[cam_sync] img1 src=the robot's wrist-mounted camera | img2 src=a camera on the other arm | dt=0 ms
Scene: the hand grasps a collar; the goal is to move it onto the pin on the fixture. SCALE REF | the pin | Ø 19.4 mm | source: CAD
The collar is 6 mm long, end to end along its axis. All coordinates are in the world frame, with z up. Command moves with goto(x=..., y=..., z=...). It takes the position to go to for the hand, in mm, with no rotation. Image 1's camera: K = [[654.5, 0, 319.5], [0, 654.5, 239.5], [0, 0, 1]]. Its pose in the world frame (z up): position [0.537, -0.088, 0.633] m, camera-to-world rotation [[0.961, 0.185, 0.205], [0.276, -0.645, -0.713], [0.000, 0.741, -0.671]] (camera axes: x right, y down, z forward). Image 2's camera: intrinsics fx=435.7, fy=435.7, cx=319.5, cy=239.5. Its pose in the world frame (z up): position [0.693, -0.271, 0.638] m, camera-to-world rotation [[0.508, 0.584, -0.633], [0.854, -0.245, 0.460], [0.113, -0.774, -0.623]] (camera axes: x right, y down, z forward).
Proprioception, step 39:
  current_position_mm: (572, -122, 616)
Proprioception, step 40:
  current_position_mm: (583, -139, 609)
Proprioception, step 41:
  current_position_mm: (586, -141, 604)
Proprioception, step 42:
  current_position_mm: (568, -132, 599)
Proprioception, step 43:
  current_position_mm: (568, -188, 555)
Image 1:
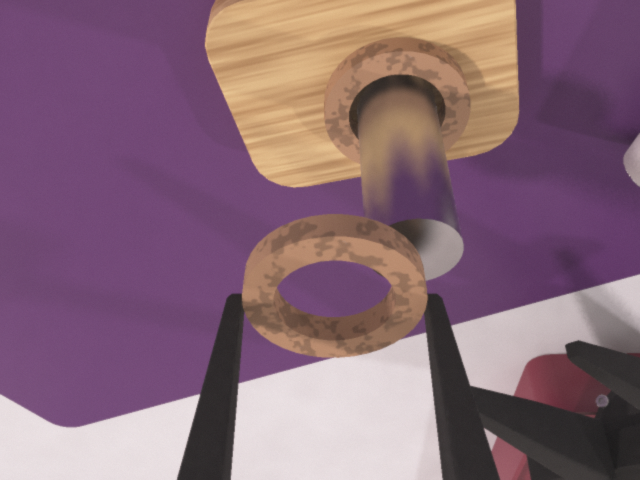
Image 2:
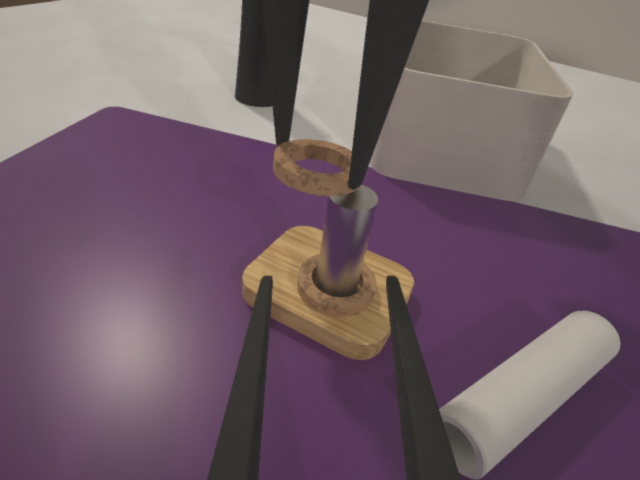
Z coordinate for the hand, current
555 mm

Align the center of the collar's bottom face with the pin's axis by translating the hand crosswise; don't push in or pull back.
goto(x=582, y=-180, z=555)
